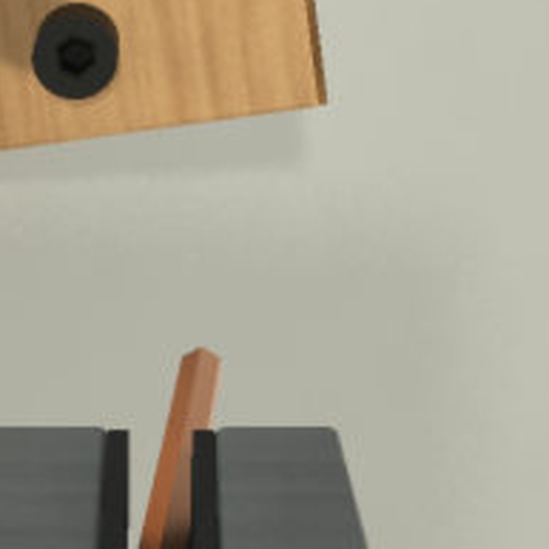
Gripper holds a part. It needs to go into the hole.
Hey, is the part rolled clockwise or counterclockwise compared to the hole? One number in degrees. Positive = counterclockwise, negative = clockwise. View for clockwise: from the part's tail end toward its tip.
-9
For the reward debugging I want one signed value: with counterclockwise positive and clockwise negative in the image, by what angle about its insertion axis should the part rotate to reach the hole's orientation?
9°
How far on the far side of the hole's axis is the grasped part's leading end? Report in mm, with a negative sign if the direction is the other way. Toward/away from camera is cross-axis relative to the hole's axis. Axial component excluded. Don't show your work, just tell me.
15
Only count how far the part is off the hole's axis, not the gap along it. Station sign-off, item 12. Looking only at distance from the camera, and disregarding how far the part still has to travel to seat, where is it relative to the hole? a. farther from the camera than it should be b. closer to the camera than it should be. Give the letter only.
a
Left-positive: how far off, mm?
-12 mm
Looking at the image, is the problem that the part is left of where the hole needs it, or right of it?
It's right of it.
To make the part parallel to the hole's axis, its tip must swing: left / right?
Left
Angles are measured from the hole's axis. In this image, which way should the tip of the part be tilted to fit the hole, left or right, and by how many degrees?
Left, 5 degrees
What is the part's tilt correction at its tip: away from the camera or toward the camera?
The tip needs 3° toward the camera.
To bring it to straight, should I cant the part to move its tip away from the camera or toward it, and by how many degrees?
Tip toward the camera, 3°
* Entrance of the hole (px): (75, 58)
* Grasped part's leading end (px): (201, 366)
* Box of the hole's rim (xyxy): [56, 39, 93, 76]
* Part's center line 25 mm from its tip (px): (171, 513)
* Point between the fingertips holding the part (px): (159, 539)
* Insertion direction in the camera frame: [-0.05, -0.18, 0.98]
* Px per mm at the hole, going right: 11.0
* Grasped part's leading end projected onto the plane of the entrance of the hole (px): (197, 218)
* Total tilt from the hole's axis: 6°
